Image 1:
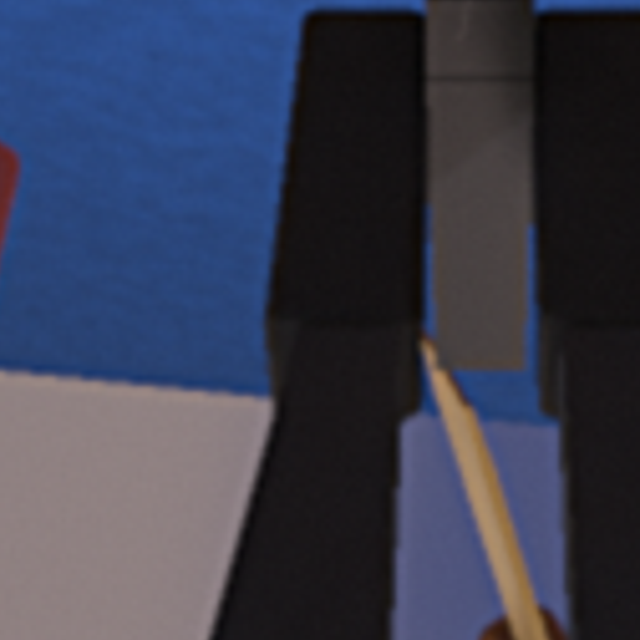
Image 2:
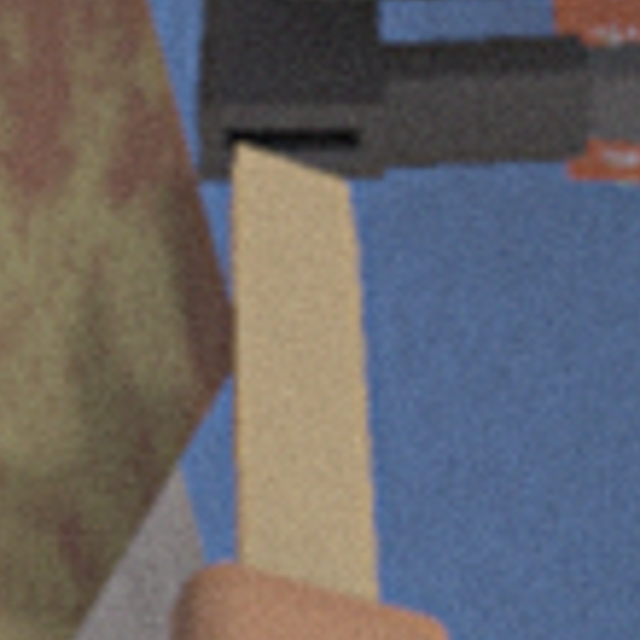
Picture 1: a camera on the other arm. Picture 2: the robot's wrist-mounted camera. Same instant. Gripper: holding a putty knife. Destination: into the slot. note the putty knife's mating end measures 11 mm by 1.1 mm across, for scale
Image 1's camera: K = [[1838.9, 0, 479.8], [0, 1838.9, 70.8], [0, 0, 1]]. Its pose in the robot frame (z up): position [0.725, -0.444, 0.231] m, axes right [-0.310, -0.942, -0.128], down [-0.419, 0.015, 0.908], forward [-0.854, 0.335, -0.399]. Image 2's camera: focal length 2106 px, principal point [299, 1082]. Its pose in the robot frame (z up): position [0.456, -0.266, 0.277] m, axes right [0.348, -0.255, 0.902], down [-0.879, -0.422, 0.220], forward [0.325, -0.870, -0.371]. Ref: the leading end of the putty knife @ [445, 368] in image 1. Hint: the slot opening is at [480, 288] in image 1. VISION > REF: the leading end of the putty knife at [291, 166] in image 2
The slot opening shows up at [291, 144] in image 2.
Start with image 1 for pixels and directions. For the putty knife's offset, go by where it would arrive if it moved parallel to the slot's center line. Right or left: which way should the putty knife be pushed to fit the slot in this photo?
It should be pushed to the right.
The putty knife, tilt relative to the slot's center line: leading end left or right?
left
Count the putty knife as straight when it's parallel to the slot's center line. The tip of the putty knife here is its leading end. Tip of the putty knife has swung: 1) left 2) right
1
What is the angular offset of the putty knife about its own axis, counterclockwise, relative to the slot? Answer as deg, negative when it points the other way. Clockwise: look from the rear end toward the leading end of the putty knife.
-23.9
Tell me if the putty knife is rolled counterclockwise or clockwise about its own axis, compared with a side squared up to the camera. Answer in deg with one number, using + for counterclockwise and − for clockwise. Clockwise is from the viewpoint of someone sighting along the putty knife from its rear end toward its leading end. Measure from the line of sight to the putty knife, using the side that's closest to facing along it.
-9.5
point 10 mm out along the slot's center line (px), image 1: [480, 367]
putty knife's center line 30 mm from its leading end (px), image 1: [509, 571]
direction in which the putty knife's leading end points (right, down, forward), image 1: [-0.19, -0.74, -0.64]
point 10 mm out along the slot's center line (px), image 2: [291, 199]
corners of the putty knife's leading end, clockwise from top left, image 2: [237, 144], [346, 182], [344, 187], [235, 149]
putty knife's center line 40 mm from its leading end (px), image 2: [304, 515]
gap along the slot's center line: 10 mm
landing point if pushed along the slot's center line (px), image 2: [291, 111]
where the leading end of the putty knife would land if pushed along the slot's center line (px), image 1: [443, 289]
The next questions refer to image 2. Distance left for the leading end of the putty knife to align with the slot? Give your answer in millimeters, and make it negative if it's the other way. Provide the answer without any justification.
0
